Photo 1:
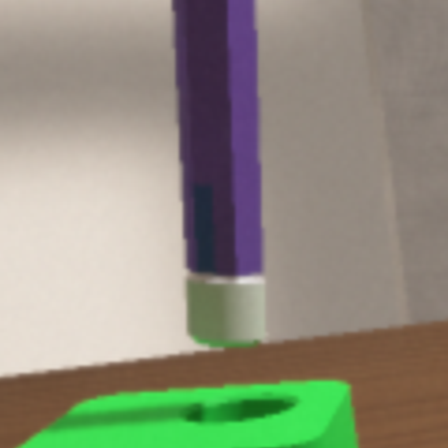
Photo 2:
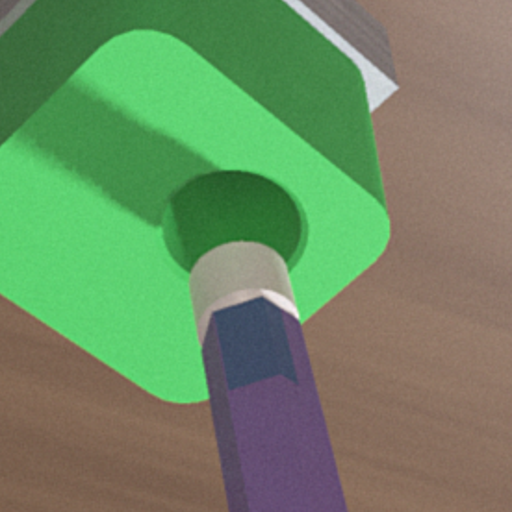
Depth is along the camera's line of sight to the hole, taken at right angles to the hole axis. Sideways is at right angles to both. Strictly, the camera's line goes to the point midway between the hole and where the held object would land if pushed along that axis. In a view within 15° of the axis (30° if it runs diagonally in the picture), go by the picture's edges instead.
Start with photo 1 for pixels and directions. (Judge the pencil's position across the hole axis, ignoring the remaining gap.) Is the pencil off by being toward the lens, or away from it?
Away from the lens, 0.9 mm.
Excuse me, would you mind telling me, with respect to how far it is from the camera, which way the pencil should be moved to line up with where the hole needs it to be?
Nearer the camera
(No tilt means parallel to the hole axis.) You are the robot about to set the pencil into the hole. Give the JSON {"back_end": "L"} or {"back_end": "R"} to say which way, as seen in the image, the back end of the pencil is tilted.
{"back_end": "R"}
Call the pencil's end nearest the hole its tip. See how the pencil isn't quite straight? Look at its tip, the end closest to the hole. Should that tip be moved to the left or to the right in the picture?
Right
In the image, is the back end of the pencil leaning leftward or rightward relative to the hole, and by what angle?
Rightward, 8°
